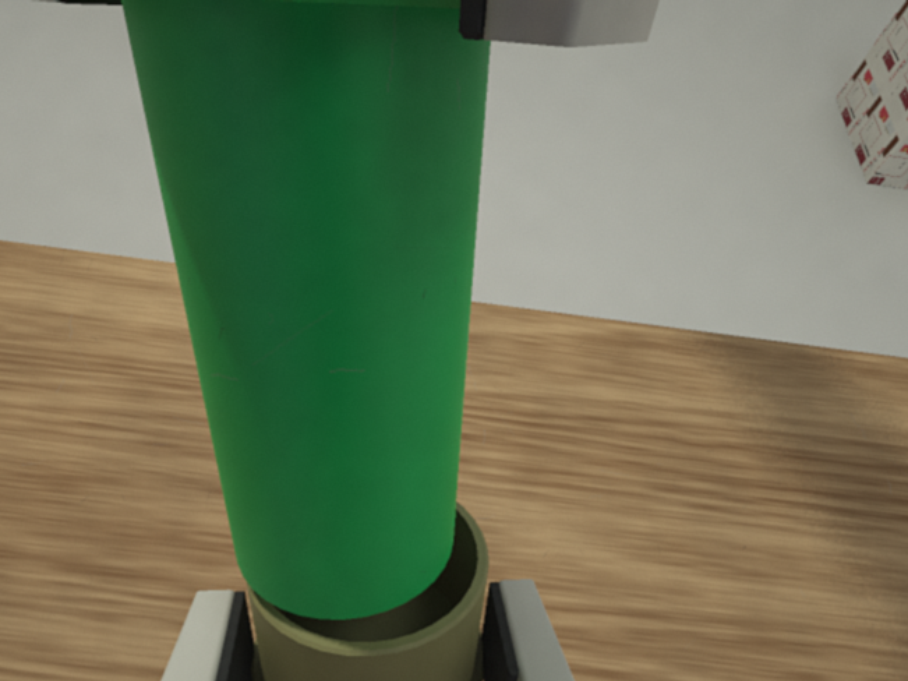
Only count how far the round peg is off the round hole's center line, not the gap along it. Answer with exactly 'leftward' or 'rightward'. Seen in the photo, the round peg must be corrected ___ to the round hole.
rightward

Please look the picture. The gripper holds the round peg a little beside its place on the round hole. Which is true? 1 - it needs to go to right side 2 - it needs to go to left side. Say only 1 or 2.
1
